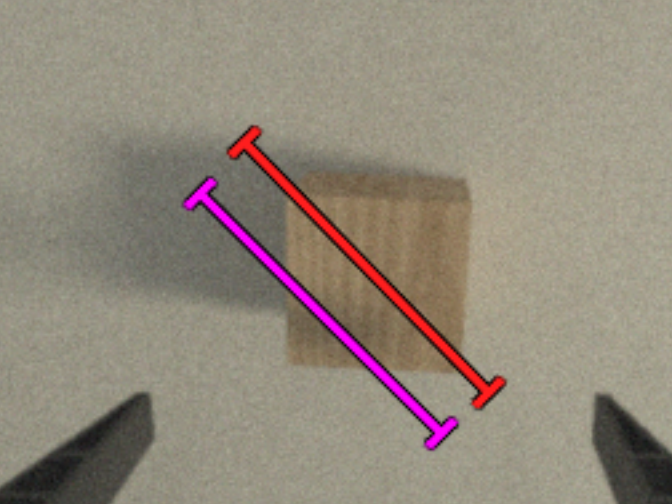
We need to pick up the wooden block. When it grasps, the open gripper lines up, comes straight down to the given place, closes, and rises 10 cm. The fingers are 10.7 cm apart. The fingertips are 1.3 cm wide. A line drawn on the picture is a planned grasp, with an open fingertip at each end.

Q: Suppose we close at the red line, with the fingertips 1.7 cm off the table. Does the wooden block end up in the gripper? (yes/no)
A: yes
